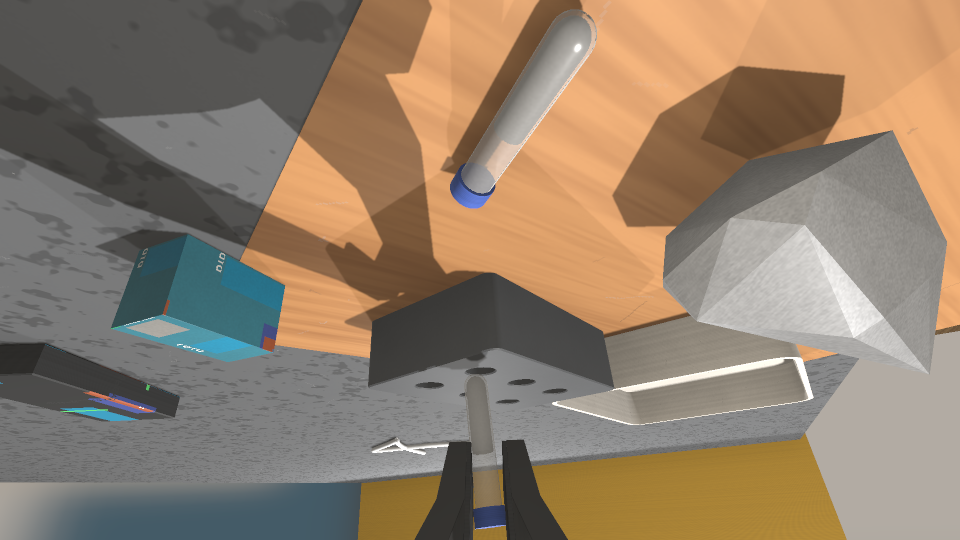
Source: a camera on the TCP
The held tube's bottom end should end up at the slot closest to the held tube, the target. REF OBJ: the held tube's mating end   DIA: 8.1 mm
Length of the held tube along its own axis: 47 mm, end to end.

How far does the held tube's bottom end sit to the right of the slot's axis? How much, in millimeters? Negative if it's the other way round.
-2.3
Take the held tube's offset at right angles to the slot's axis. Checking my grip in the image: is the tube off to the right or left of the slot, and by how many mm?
Left, 2.3 mm
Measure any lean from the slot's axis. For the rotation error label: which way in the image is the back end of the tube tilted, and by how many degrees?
Right, 3.2°
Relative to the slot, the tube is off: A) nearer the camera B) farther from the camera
A
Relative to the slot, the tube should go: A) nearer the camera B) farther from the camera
B
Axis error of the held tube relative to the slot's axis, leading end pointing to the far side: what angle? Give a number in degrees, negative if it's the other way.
4.6
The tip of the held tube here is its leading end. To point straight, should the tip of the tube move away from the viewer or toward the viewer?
toward
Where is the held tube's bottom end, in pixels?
[474, 374]
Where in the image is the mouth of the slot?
[480, 371]
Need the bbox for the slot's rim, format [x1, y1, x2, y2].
[465, 367, 495, 375]
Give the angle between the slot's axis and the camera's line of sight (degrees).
75.0°
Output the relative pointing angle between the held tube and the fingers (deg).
41.4°
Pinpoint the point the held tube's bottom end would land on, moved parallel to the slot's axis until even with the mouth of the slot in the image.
[474, 366]
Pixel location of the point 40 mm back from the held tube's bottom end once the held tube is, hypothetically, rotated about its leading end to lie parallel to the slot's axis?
[481, 502]
